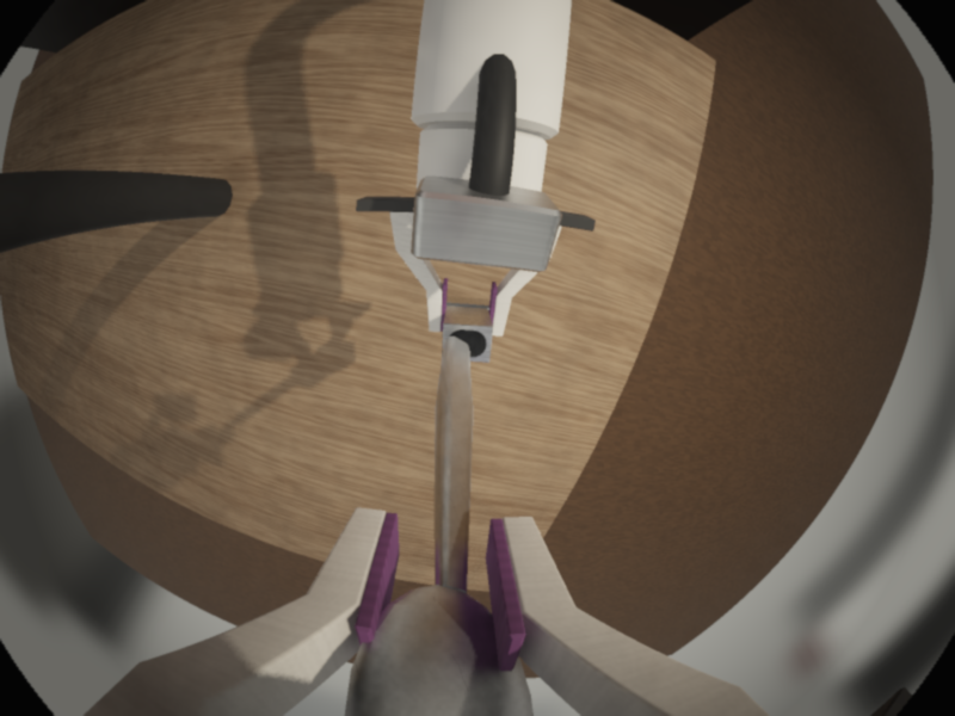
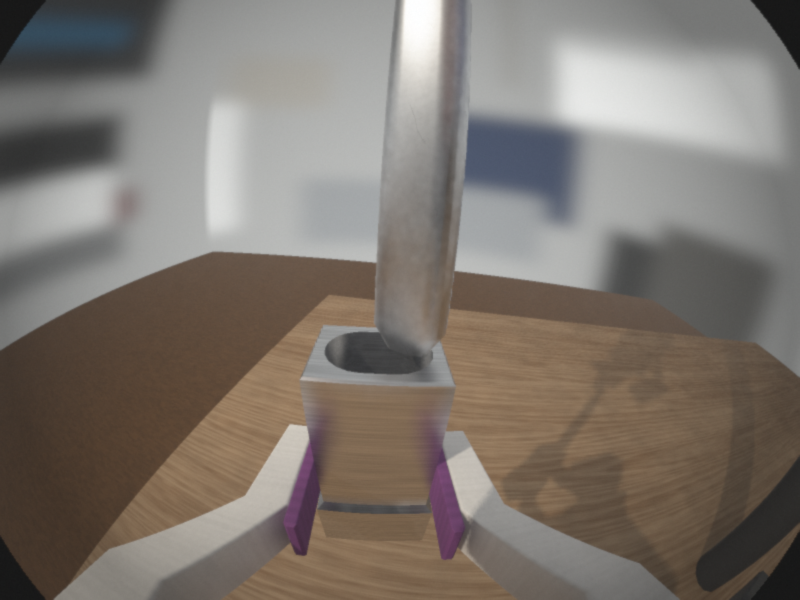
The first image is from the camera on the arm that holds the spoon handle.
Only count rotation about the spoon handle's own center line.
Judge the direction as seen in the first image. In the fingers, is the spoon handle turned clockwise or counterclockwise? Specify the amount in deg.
Clockwise, 28 degrees

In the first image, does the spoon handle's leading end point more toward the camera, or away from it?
Away

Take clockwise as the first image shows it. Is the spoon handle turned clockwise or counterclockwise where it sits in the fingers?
Clockwise

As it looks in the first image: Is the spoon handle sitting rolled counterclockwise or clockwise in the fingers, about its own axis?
Clockwise

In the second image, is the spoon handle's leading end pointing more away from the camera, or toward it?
Away
